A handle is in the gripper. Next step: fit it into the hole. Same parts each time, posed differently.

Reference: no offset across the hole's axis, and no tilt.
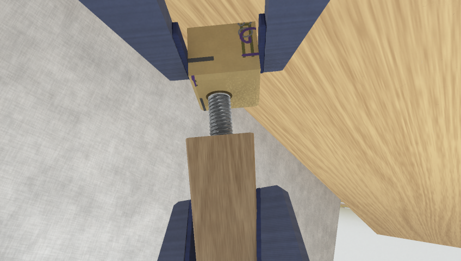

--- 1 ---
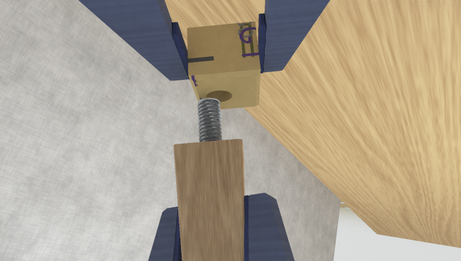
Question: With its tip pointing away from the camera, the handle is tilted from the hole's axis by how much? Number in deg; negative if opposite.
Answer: 0

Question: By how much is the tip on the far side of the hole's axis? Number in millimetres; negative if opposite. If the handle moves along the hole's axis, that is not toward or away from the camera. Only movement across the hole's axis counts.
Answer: -0.4

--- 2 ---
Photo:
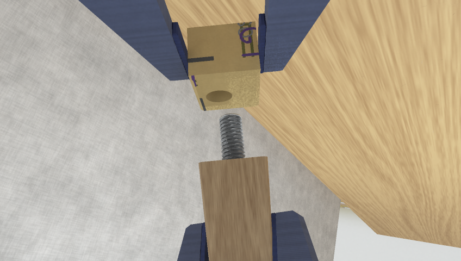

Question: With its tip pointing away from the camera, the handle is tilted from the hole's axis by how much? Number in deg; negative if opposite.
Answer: 0

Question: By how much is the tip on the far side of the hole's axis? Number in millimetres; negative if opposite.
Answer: 1.5

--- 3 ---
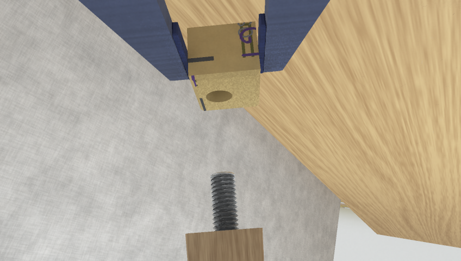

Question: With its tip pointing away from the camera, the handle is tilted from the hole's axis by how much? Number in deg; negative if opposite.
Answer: 1

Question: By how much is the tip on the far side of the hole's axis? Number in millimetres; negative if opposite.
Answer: -1.8

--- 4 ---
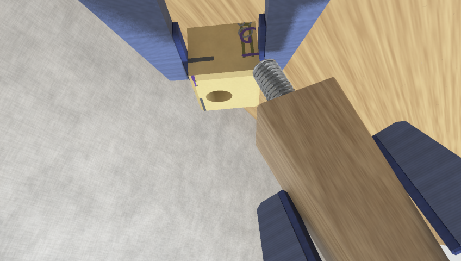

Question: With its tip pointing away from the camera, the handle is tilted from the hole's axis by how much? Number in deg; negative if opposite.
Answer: 11

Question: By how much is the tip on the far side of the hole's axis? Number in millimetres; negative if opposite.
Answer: -19.4

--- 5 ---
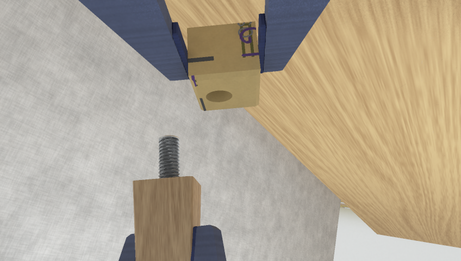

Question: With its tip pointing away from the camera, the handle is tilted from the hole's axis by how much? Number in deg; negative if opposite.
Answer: 0

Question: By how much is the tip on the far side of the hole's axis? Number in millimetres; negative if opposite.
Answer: 18.1

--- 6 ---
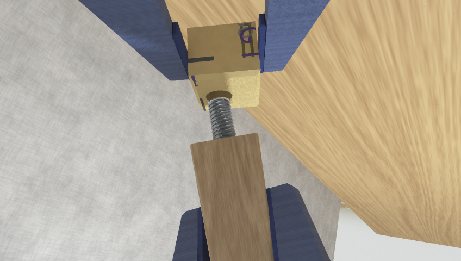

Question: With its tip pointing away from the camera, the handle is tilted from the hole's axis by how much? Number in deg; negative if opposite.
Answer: 3

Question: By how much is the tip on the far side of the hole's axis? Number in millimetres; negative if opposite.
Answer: 0.2

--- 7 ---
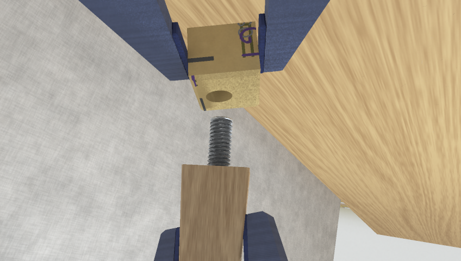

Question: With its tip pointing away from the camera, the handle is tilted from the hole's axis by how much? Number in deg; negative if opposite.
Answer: -5

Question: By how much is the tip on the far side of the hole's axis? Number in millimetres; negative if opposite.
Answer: 1.7
